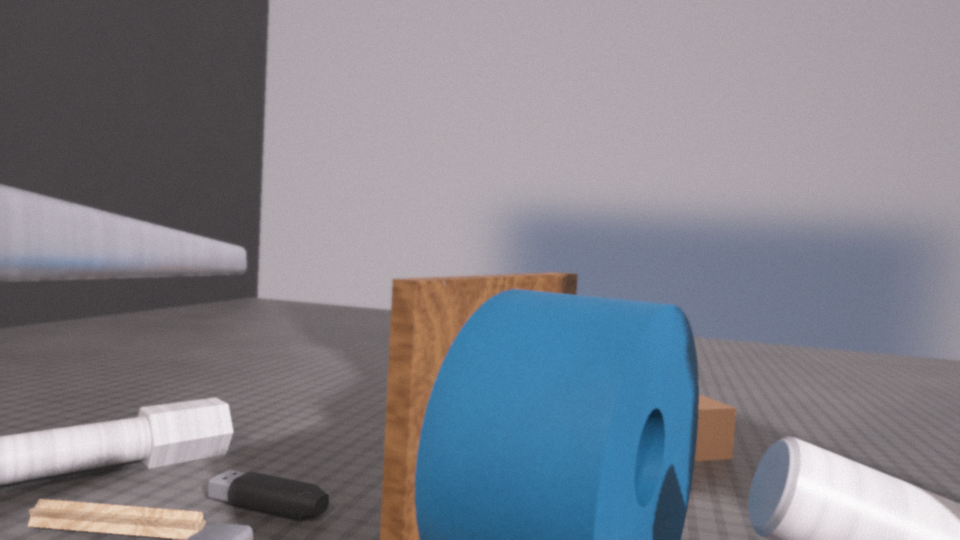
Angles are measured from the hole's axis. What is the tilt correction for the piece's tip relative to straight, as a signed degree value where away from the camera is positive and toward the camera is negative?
+26°

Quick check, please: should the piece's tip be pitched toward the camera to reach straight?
No

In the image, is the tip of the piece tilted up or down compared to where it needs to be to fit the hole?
up
